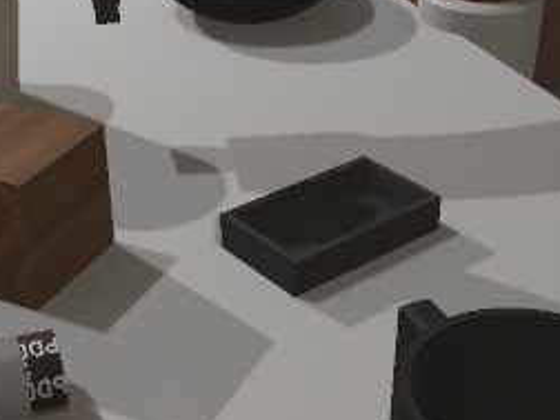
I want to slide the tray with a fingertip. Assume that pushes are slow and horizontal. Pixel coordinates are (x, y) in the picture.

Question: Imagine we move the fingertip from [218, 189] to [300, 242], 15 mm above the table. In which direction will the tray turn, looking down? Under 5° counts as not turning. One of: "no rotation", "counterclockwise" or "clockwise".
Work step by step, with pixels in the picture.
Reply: In the picture, it goes mostly right.
The center of mass is at [331, 226]. Projected to the push's height, it's at [331, 212].
The push's line passes below the center of mass.
Pushing right, below the center of mass, turns it counterclockwise.
Answer: counterclockwise
